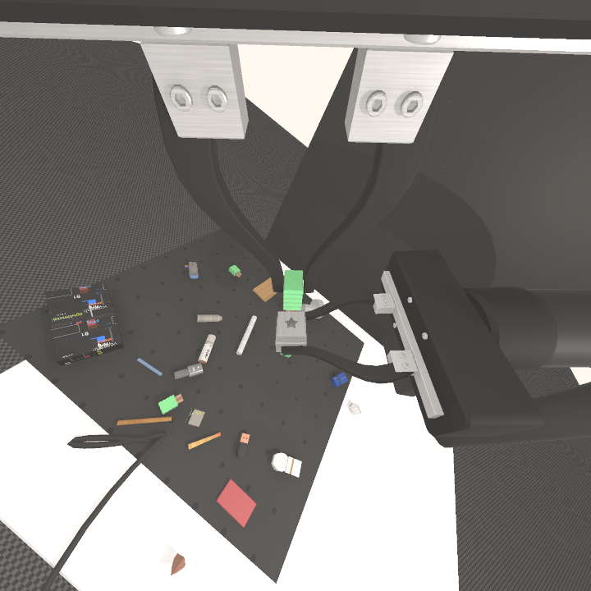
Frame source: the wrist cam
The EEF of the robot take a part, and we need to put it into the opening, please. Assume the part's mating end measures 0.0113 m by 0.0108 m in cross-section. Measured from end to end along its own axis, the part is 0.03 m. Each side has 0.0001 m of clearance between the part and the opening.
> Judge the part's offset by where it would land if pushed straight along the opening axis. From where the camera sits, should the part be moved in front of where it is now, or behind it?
behind
